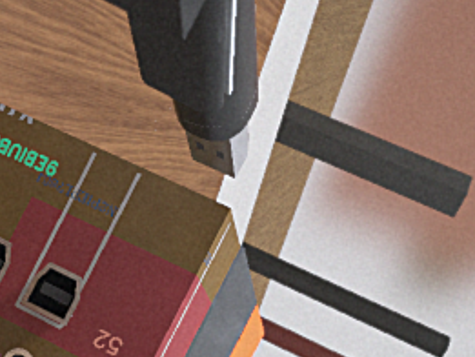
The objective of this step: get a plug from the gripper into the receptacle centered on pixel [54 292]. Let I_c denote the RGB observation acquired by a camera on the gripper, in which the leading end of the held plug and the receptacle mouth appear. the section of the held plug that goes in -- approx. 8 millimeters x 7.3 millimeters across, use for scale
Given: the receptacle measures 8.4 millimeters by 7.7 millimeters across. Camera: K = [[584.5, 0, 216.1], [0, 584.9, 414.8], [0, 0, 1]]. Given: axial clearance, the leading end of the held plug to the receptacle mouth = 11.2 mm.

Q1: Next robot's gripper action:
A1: Swing the plug's back end 3° down in the image, pivoting on its tip. Shift the plug 33.7 mm left and 19.4 mm down in the image. Then push it straight in.

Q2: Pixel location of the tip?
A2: [224, 151]

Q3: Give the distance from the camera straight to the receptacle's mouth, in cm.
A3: 11.7 cm

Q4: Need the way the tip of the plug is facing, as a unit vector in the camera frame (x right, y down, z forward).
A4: [0.10, 0.12, 0.99]

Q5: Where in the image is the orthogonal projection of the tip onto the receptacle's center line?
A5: [28, 274]

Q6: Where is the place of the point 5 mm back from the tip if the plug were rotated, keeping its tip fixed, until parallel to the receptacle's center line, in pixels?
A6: [220, 134]
